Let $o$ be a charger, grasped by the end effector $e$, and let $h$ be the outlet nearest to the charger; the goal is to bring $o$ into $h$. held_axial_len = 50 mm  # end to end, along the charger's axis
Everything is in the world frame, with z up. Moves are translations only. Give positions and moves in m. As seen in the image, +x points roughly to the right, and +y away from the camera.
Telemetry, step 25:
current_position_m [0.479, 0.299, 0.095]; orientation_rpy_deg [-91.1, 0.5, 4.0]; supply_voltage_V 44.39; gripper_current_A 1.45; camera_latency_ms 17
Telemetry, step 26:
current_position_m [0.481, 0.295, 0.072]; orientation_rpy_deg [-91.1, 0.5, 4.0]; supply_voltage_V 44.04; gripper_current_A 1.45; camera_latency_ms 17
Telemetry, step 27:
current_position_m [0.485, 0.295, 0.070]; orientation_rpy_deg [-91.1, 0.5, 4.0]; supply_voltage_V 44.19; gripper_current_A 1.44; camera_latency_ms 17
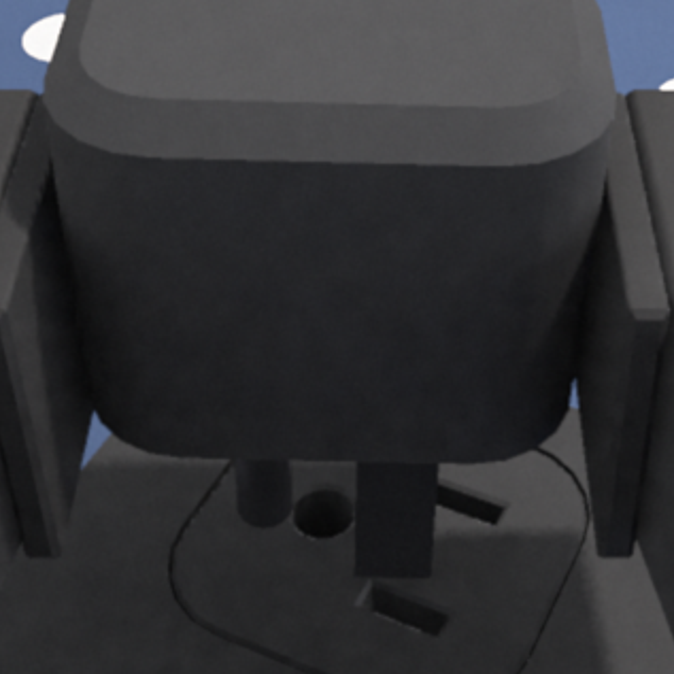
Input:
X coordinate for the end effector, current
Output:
0.485
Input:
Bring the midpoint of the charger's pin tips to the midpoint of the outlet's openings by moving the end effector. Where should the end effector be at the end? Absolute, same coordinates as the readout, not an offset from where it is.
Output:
[0.489, 0.296, 0.066]
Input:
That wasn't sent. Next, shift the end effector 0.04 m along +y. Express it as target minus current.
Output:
[0.000, 0.040, 0.000]
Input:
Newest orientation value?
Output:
[-91.1, 0.5, 4.0]
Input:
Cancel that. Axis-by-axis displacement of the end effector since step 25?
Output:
[0.006, -0.004, -0.025]
